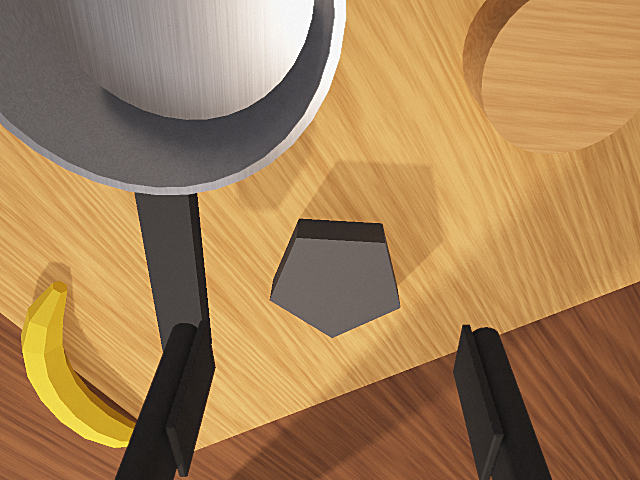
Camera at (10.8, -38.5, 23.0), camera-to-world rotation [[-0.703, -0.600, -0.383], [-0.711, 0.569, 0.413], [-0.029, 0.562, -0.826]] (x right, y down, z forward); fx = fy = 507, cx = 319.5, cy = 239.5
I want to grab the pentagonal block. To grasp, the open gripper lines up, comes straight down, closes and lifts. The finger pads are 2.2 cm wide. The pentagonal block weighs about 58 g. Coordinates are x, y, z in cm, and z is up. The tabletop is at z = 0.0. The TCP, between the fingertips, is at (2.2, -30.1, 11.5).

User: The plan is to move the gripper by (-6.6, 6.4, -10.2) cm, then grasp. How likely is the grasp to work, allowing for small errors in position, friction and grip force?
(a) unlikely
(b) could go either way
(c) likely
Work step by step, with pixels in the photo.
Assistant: Open fingertips: (267, 328) and (401, 329)
Their height above the table: 1.2 cm
Way in: clear.
The fingers overlap it by 0.6 cm from their tips.
They meet a corner or a slope.
That's too steep for friction to hold.
Answer: a
